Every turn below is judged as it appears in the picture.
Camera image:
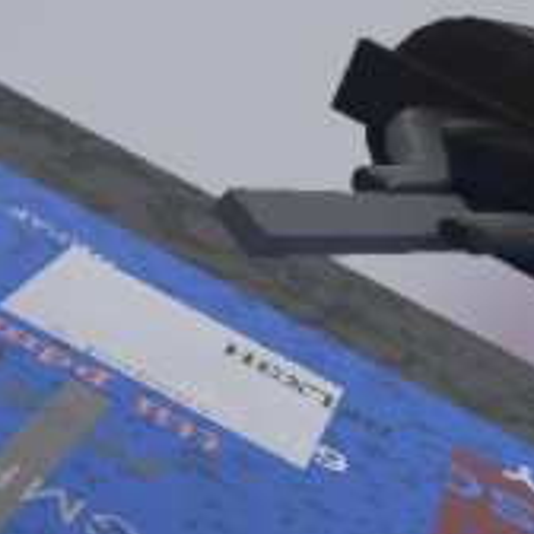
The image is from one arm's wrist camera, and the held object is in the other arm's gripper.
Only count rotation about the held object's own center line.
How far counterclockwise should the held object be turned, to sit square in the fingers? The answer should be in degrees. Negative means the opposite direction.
20

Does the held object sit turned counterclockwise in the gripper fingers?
No
